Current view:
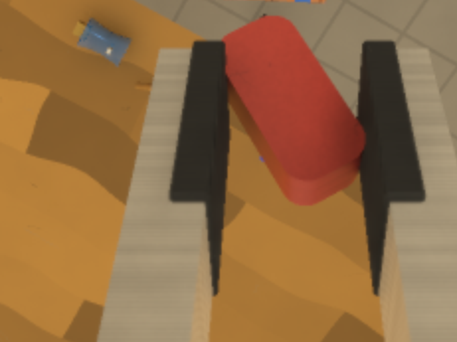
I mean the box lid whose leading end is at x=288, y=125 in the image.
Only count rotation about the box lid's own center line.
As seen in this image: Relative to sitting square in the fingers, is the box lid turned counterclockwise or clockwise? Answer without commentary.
Counterclockwise

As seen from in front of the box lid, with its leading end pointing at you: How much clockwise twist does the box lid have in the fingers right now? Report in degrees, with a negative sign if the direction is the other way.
29.4

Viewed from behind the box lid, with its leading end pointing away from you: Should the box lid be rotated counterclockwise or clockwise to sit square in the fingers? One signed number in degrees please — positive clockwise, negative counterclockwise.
29.4

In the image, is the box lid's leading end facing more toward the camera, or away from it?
Away
